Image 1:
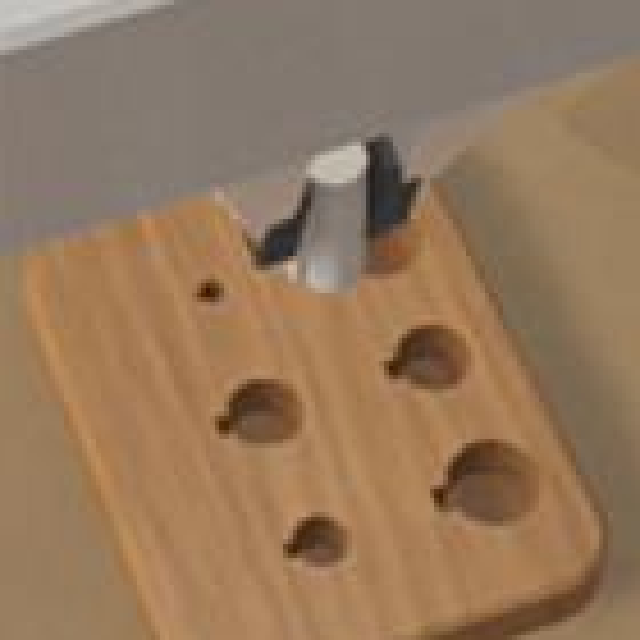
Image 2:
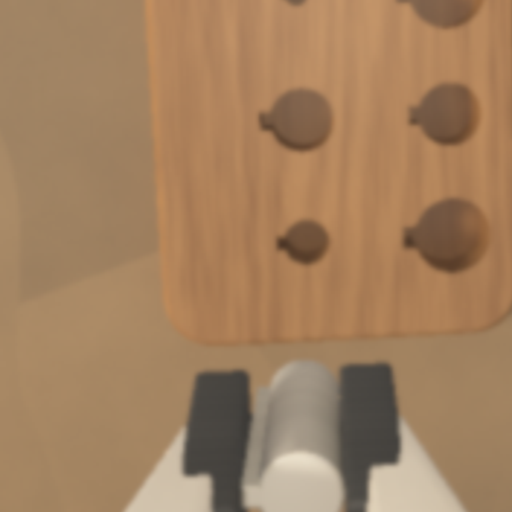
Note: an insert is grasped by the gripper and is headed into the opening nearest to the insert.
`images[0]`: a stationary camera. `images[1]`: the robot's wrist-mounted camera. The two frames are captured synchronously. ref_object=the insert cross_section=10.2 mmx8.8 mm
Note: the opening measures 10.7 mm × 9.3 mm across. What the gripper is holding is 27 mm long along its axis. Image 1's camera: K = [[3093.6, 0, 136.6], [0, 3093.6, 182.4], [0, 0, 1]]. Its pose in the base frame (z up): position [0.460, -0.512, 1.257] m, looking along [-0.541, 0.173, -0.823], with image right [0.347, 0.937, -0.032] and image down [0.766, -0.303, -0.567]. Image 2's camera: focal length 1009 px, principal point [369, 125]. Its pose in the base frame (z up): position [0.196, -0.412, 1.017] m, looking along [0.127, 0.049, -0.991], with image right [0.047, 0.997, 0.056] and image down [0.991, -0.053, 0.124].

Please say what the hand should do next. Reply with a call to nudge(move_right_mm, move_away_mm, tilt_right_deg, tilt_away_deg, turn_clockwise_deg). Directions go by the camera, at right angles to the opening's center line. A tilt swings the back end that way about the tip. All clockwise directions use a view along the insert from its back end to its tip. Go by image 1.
nudge(0.0, -0.2, 0, 0, 0)
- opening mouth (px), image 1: [321, 539]
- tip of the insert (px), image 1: [331, 267]
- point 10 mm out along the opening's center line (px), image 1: [322, 509]
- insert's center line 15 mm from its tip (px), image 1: [332, 206]
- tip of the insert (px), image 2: [304, 392]
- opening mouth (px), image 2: [307, 242]
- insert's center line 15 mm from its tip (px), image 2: [302, 444]
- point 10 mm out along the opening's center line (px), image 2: [306, 254]
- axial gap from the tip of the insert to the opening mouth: 80.1 mm
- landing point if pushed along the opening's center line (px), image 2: [307, 241]
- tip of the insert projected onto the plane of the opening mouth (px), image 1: [321, 538]
